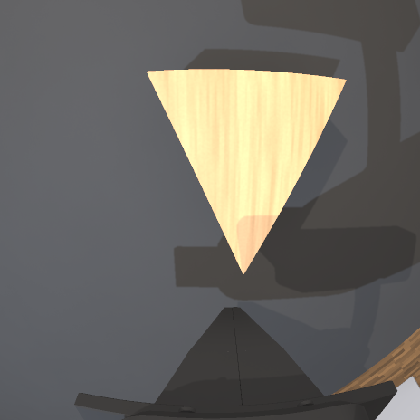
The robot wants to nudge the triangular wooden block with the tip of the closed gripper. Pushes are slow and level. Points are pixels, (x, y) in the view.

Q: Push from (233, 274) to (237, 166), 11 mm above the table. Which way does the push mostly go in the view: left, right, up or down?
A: up

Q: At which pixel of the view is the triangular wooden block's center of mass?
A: (241, 137)

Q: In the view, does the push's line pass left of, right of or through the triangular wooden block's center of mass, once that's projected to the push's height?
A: Through it

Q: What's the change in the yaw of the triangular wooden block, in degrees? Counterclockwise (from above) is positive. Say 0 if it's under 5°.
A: 0
